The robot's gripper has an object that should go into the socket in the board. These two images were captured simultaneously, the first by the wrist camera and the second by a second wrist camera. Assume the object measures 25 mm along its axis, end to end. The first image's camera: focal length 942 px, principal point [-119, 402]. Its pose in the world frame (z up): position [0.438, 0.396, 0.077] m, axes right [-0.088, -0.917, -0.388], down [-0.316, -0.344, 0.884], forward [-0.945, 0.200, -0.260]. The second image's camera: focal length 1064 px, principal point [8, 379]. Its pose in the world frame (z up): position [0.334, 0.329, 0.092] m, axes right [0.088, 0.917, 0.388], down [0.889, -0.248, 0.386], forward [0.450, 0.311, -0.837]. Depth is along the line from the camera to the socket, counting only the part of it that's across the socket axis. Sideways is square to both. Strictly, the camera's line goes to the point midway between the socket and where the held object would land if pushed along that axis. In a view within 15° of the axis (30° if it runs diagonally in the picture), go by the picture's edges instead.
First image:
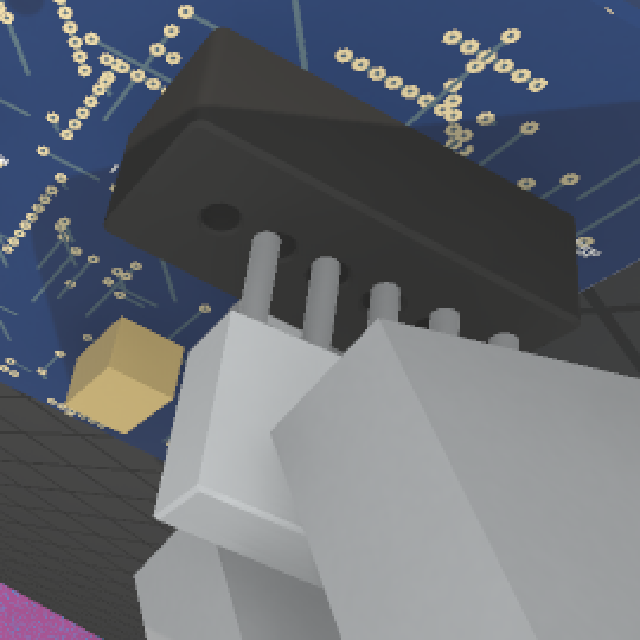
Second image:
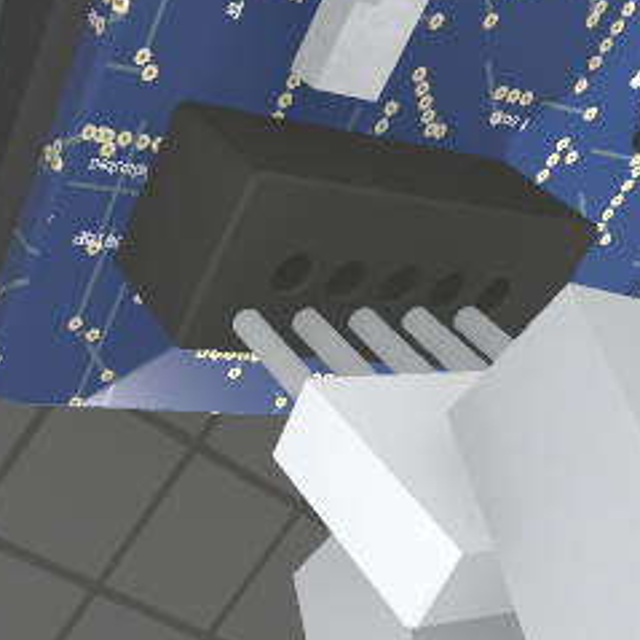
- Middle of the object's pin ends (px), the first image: [385, 291]
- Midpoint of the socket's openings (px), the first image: [329, 276]
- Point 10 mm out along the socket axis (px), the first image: [317, 374]
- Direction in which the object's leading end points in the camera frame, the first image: [0.33, -0.81, 0.48]
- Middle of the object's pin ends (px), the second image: [360, 318]
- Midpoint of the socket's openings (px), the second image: [400, 287]
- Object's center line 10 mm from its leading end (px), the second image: [445, 402]
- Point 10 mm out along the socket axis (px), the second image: [487, 367]
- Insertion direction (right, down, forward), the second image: [-0.32, -0.61, 0.73]
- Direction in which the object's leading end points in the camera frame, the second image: [-0.33, -0.60, 0.73]
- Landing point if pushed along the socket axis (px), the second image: [351, 309]
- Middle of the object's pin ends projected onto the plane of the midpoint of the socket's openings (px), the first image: [386, 279]
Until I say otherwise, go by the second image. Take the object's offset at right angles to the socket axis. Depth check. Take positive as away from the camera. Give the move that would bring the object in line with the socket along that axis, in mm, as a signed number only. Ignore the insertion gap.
+2.0
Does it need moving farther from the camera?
Yes.
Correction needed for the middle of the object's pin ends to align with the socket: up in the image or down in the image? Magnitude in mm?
Up, 3.6 mm
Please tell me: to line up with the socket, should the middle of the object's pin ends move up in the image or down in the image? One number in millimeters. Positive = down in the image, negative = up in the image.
-3.6
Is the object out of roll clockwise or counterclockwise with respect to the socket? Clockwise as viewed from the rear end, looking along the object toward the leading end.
Counterclockwise
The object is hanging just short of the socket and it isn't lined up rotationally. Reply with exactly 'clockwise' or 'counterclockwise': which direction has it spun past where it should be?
counterclockwise
